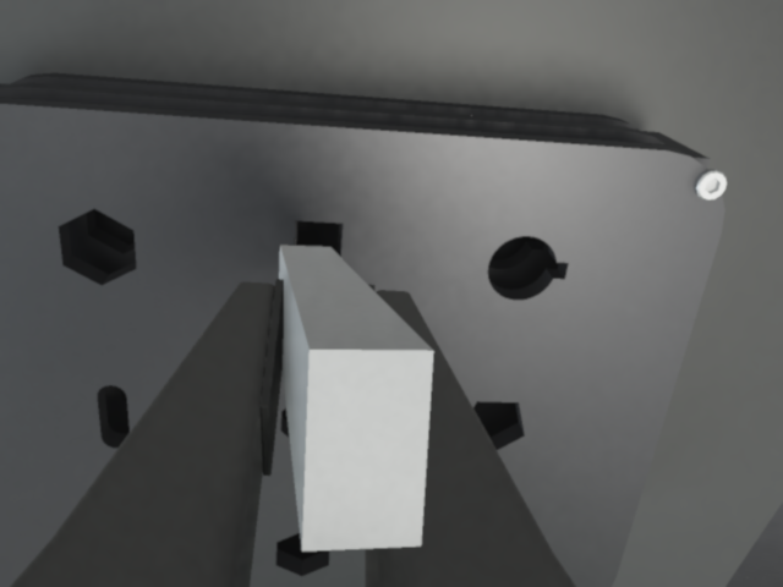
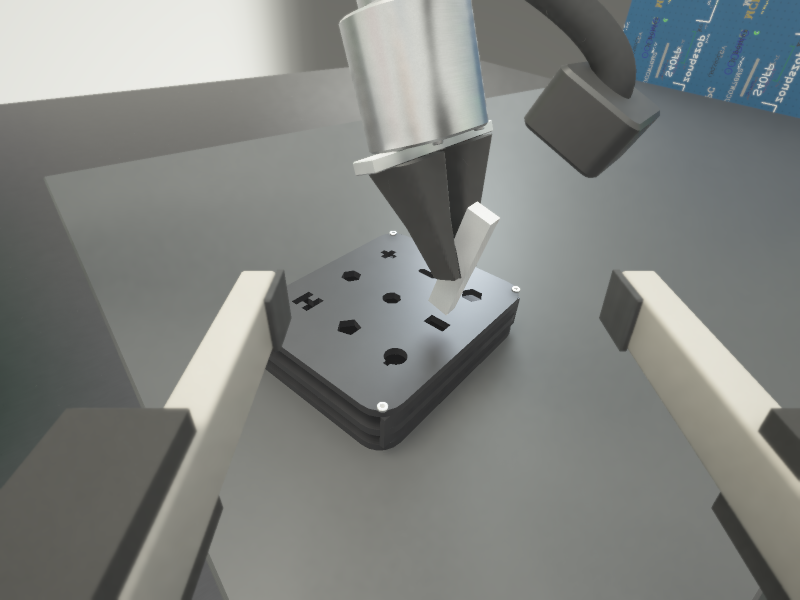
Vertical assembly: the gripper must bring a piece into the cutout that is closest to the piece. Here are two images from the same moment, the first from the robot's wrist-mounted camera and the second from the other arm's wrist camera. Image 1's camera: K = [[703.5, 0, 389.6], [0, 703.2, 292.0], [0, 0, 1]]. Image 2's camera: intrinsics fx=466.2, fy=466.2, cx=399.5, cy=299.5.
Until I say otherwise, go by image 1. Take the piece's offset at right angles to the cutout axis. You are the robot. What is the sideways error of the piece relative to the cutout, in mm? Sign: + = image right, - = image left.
-2.2 mm

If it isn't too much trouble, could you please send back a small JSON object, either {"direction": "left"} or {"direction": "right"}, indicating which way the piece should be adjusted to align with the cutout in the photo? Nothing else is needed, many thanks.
{"direction": "right"}

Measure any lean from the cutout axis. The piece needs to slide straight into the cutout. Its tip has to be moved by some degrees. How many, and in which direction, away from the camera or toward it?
16 degrees, toward the camera.

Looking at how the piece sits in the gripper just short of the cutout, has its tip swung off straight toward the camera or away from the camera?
Its tip has swung 16° away from the camera.

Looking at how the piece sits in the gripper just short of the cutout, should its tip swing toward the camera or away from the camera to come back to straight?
Its tip should swing 16° toward the camera.

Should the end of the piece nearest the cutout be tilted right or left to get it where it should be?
right

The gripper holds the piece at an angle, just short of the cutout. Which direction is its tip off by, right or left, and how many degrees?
Left, 4 degrees

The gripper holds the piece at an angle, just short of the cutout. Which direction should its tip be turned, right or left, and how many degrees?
Right, 4 degrees
